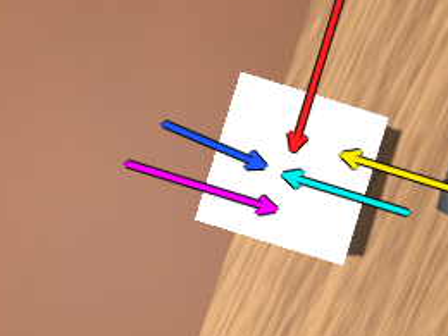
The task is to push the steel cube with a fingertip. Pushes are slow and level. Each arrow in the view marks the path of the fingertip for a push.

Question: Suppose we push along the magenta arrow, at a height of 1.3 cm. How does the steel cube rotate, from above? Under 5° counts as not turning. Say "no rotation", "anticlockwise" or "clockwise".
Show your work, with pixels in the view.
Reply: The push goes from (127, 163) to (273, 209).
In the view, it goes mostly right.
The center of mass is at (288, 173).
The push's line passes below the center of mass.
Pushing right, below the center of mass, turns it counterclockwise.
Answer: anticlockwise
